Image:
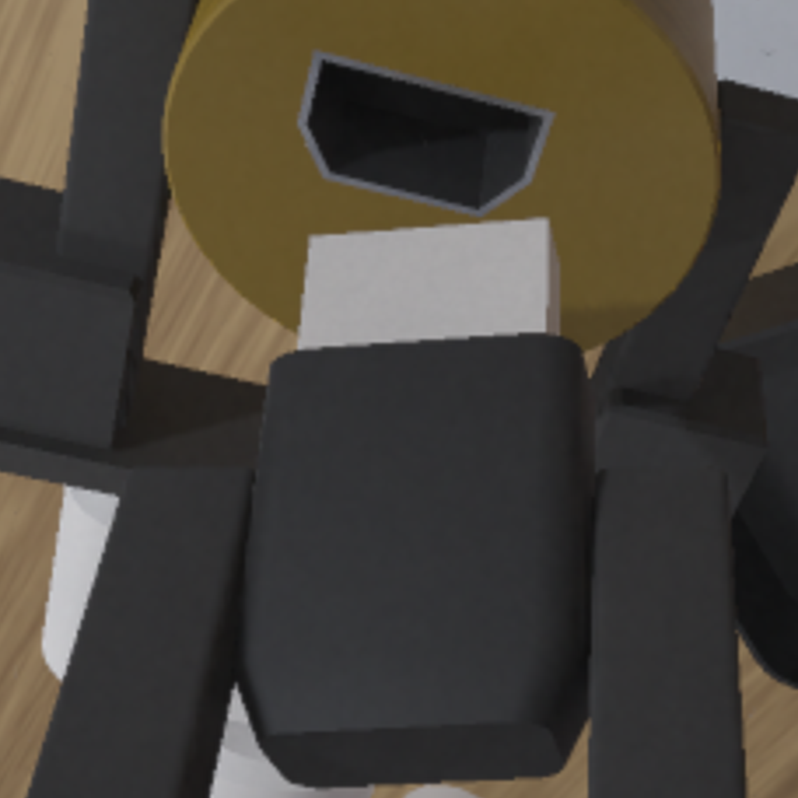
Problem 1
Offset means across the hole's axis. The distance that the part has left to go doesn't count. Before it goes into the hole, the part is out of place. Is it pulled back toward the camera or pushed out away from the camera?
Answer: Pushed out
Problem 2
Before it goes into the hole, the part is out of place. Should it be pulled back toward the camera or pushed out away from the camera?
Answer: Pulled back
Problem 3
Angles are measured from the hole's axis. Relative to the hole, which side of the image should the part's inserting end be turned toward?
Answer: Right
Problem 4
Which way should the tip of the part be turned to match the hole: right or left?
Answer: Right
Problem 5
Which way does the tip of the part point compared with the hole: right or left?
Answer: Left
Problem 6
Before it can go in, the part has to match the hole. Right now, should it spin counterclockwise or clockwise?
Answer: clockwise
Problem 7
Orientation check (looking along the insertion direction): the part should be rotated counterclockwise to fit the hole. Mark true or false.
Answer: False
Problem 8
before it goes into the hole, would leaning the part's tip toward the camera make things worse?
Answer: yes
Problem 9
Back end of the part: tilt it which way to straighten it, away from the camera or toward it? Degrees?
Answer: Toward the camera, 13.9°
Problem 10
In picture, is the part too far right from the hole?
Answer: Yes
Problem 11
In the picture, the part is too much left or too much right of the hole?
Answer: Too much right
